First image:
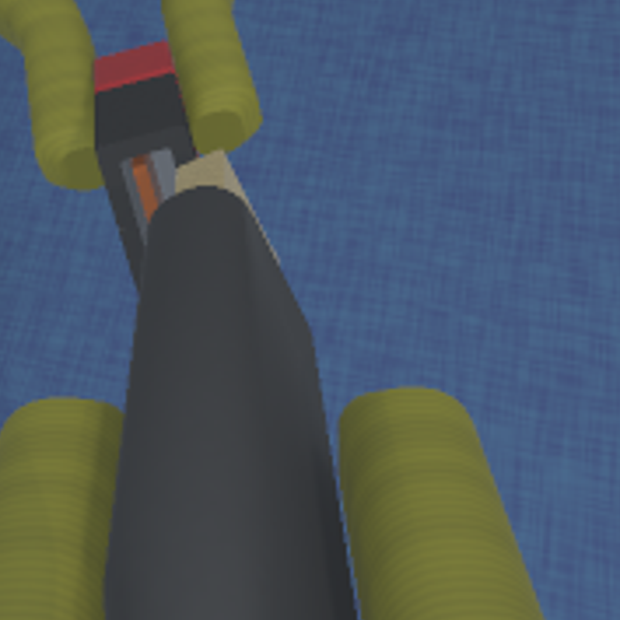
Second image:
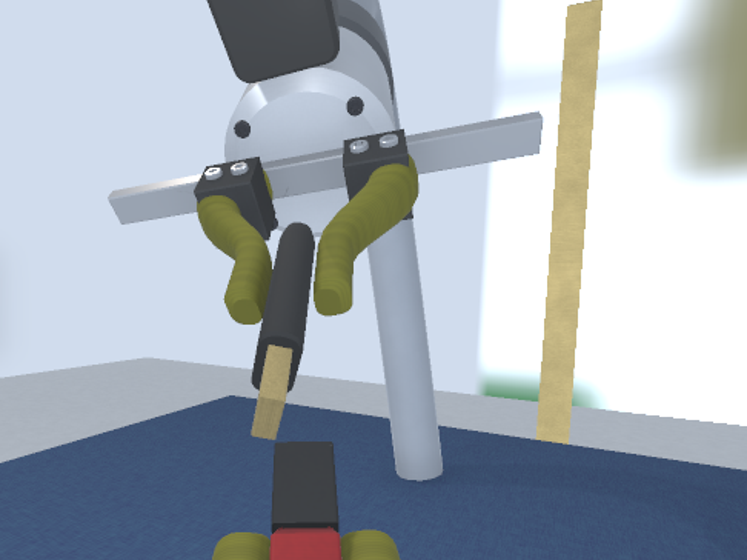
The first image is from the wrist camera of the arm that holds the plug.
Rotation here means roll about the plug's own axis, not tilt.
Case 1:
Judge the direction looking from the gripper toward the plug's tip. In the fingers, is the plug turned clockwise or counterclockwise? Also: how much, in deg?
23° counterclockwise

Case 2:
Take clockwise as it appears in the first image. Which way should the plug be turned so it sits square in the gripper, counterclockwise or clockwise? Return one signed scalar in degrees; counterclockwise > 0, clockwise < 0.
-23

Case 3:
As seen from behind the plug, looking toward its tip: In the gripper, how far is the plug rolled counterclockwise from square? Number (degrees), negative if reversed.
23

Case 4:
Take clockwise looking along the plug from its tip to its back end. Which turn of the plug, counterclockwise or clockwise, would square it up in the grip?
Counterclockwise
